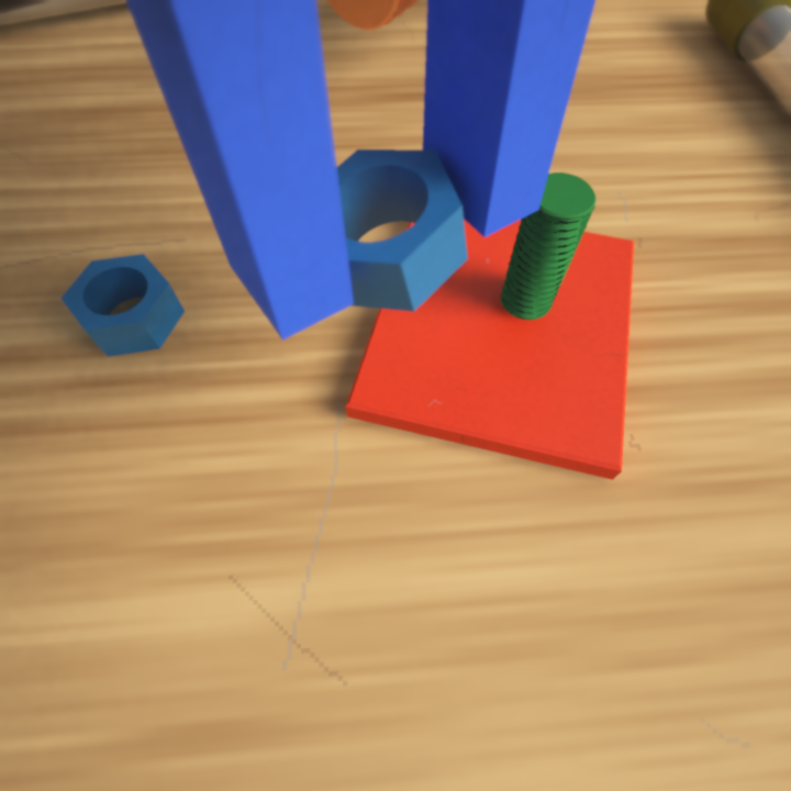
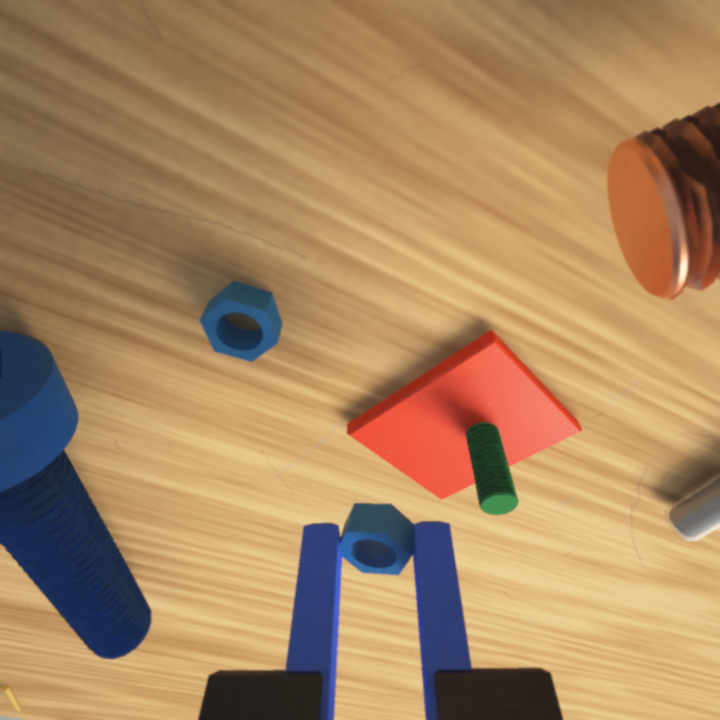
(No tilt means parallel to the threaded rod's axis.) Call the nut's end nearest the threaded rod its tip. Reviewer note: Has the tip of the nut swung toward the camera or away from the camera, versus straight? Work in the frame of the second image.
The tip has swung 6° away from the camera.
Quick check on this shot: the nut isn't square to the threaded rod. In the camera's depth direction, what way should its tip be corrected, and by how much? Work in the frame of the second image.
Toward the camera, 6°
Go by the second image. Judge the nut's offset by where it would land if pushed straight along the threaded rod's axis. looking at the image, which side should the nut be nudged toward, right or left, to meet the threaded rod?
right
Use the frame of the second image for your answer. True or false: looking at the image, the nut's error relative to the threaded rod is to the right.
False
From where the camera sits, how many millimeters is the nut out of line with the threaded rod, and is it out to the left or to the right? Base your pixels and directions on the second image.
24.0 mm, to the left
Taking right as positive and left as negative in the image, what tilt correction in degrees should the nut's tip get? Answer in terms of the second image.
-10°
